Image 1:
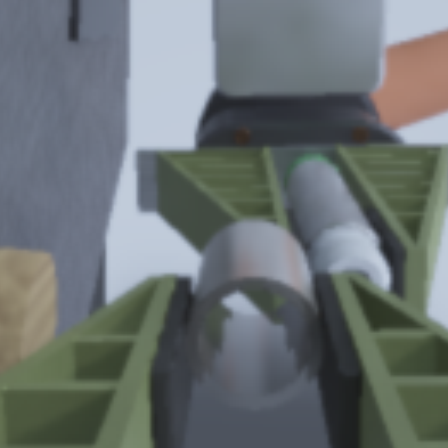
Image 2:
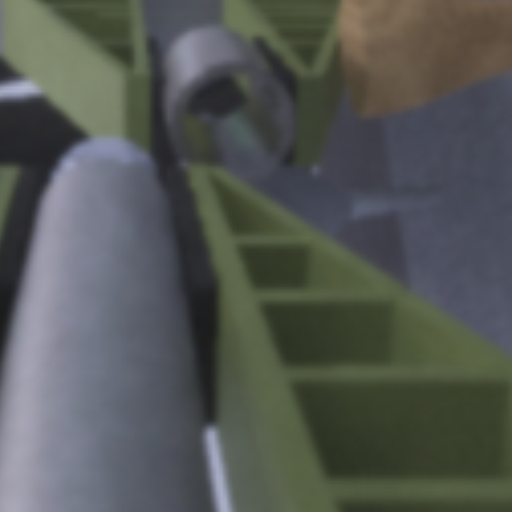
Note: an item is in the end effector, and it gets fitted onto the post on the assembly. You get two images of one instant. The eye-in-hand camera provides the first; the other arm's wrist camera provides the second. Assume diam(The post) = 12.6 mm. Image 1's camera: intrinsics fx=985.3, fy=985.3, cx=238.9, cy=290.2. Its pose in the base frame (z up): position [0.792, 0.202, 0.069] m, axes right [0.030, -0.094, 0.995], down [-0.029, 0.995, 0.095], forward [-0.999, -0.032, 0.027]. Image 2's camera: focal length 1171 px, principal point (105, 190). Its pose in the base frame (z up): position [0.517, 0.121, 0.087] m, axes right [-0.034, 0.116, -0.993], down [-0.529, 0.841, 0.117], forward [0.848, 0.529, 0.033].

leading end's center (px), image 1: (253, 273)
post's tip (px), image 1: (353, 286)
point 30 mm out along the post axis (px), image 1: (376, 346)
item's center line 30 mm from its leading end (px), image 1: (254, 334)
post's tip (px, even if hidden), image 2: (107, 181)
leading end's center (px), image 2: (233, 124)
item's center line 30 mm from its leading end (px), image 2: (214, 83)
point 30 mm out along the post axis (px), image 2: (109, 128)
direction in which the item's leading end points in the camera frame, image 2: [-0.01, 0.26, -0.96]
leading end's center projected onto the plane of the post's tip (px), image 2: (240, 141)
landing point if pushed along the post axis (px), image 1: (253, 258)
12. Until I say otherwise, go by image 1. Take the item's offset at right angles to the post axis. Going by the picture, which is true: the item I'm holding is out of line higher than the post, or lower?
higher
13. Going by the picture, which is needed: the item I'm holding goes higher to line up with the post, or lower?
lower
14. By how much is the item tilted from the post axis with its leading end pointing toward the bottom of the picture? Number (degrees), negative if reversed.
0
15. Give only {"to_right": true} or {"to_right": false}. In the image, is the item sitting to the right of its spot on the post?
{"to_right": false}
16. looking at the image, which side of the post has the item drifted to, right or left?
left
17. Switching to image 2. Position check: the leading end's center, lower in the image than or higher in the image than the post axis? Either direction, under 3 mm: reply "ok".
higher
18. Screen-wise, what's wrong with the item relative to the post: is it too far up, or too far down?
It's too far up on the screen.
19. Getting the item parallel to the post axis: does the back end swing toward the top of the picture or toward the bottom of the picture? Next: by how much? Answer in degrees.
0 degrees
